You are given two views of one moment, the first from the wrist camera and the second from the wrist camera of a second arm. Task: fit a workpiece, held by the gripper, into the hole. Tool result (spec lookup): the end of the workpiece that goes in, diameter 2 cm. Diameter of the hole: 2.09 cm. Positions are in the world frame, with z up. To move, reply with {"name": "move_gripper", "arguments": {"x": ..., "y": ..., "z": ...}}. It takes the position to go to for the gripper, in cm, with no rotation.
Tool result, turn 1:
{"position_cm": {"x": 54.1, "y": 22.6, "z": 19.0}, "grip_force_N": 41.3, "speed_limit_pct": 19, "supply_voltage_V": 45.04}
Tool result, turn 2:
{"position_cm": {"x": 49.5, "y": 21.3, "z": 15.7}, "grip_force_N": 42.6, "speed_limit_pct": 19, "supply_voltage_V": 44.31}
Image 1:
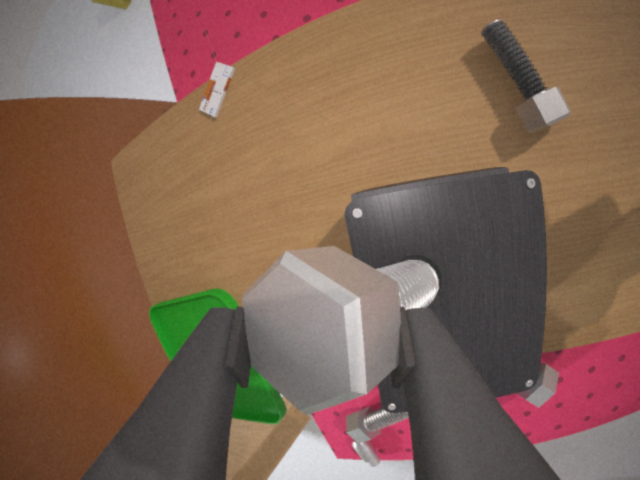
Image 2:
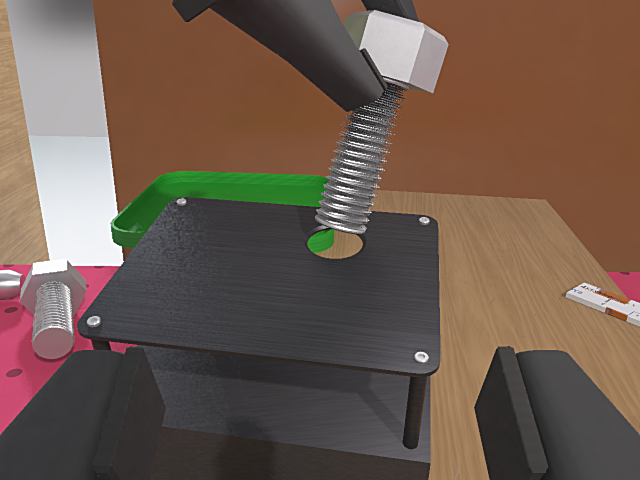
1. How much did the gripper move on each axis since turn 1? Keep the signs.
{"x": -4.6, "y": -1.3, "z": -3.3}
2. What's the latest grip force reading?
42.6 N
